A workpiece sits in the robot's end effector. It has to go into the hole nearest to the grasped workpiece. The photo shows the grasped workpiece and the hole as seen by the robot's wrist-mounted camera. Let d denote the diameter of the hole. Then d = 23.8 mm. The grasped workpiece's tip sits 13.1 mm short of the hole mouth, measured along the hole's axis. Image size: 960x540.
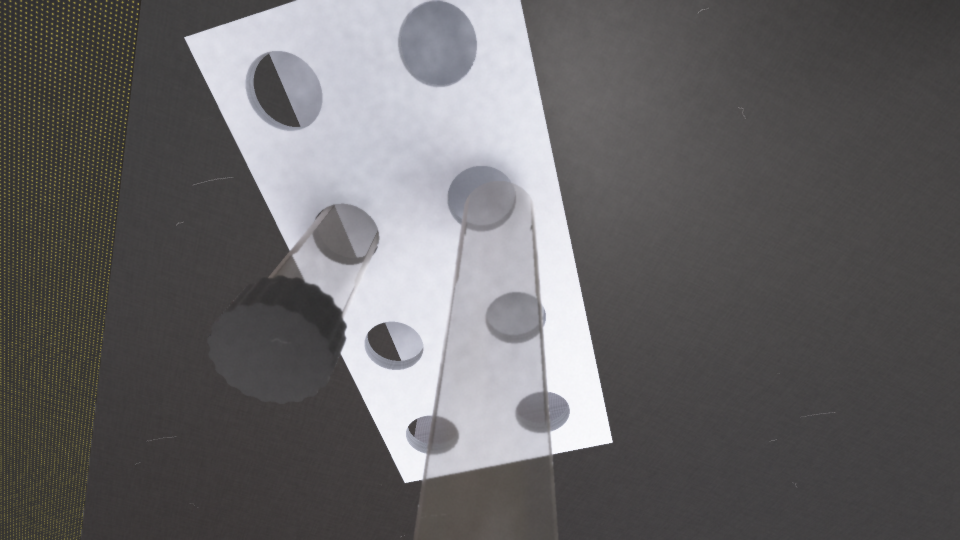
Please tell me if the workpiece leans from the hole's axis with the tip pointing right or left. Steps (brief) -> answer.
Tip at [499, 211]
50 mm back along its center line: [494, 318]
If it were straight, that would be at [506, 286]
The difference has a component of 13.5 px left
At about 4.25 px/mm, that's 13.5 / 4.25 = 3.2 mm
Its rear end leans asin(3.2 / 50) = 4° that way, so its tip points right
=> Right
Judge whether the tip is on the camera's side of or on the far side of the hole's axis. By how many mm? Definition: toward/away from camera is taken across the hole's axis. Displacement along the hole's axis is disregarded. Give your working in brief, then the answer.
Tip at [499, 211], hole at [481, 199]
Gap along the axis ≈ 13.1 mm
Pushed straight in, it lands at [497, 198]
Its miss has a component of 0.6 px towards the camera
Scale that way ≈ 2.77 px/mm
Offset = 0.6 / 2.77 = 0.2 mm
=> 0.2 mm to the camera's side
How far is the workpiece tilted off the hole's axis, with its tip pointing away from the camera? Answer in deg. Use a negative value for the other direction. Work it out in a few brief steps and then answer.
If it were straight, the workpiece would be seen about 20° from end-on
It's seen about 31° from end-on
Its rear end leans 31 - 20 = 11° away from the camera, so its tip points towards the camera
=> -11
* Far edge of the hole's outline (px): [483, 231]
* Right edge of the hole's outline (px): [516, 197]
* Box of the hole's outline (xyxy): [447, 166, 515, 231]
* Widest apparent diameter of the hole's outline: 69 px
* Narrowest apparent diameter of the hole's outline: 65 px
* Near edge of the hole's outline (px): [479, 165]
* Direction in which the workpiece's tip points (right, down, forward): [0.05, -0.61, 0.79]
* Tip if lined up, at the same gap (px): [481, 212]
